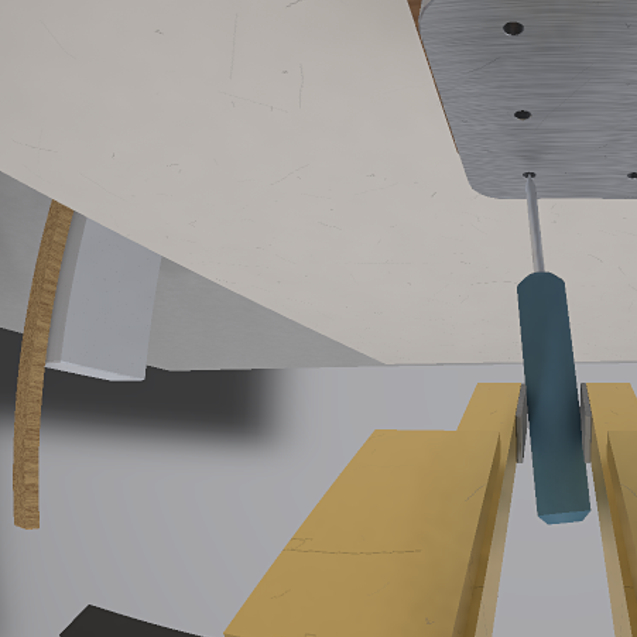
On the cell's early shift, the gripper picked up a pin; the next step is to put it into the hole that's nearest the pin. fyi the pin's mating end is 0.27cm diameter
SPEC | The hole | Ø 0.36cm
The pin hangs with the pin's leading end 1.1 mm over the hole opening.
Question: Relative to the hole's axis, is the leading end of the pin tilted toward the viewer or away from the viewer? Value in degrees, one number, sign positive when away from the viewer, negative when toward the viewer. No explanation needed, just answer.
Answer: 8
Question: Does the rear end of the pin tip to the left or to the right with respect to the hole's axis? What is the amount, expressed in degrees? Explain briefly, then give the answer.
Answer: Leading end at (529, 174)
50 mm back along its center line: (548, 355)
If it were straight, that would be at (527, 364)
The difference has a component of 20.2 px to the right
At about 4.38 px/mm, that's 20.2 / 4.38 = 4.6 mm
Its rear end leans asin(4.6 / 50) = 5° that way, so its leading end points to the left
Answer: Right, 5°
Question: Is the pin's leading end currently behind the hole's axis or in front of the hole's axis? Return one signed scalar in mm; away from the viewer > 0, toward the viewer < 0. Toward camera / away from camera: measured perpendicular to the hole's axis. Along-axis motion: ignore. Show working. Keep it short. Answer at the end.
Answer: Leading end at (529, 174), hole at (529, 175)
Gap along the axis ≈ 1.1 mm
Pushed straight in, it lands at (529, 171)
Its miss has a component of 4.5 px toward the viewer
Scale that way ≈ 1.85 px/mm
Offset = 4.5 / 1.85 = 2.4 mm
Answer: -2.4
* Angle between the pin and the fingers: 58°
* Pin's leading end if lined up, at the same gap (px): (529, 179)
